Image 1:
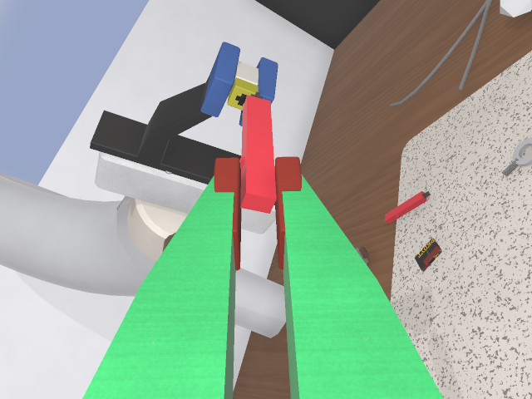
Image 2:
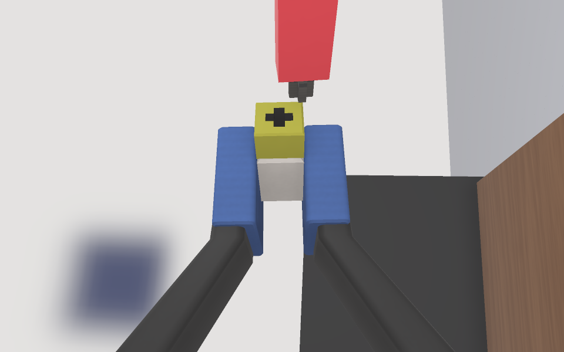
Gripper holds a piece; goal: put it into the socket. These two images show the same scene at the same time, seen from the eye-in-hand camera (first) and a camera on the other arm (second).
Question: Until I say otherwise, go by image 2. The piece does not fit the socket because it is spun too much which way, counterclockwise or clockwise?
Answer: counterclockwise

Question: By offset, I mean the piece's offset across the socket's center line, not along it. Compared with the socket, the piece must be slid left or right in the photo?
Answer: Left

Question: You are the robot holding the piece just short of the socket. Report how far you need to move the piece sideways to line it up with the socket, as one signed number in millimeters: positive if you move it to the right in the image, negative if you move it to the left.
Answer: -4 mm

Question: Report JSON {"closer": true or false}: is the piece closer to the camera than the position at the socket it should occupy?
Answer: {"closer": false}

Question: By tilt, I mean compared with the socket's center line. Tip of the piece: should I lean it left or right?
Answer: Right.

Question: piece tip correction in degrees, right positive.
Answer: 1.5

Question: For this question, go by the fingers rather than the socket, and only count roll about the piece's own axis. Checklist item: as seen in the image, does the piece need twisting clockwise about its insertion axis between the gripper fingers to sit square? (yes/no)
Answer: No

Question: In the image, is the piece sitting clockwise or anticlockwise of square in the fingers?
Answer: clockwise
